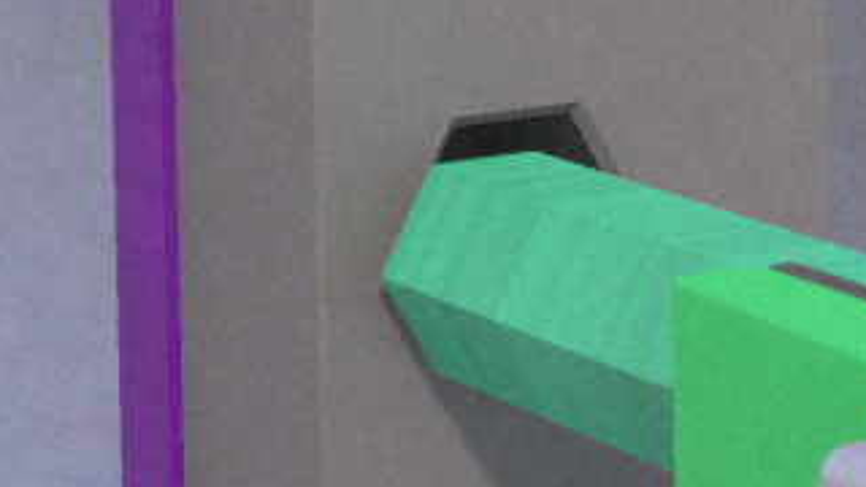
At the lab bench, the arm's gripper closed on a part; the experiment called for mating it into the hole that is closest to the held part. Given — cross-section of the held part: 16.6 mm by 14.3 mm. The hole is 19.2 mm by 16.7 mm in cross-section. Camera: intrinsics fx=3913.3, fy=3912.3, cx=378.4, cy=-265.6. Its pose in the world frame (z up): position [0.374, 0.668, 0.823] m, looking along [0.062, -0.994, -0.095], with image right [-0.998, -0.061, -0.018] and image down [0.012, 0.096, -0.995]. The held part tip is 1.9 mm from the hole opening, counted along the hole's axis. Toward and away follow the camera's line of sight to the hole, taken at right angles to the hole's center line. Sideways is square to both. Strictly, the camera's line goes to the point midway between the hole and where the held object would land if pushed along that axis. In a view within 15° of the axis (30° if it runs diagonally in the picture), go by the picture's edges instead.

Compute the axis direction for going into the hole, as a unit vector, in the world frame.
[0.55, -0.84, 0.00]
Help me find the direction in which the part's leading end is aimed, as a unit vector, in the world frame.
[0.55, -0.84, 0.00]
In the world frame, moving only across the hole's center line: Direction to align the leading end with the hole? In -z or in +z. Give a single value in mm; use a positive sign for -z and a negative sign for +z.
-0.4
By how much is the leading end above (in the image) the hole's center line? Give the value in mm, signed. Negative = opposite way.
-2.2
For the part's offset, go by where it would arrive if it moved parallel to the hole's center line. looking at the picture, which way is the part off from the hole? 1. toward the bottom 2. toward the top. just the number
1
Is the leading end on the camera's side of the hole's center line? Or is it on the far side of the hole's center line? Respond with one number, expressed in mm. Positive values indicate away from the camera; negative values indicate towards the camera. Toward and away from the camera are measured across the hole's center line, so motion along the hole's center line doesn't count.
-4.1
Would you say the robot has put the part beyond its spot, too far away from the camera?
No
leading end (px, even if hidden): (477, 258)
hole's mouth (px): (520, 238)
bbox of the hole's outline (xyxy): [408, 115, 628, 362]
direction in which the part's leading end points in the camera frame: [-0.50, -0.07, 0.86]
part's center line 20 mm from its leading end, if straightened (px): (638, 316)
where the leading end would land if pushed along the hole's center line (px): (463, 252)
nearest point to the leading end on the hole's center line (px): (534, 243)
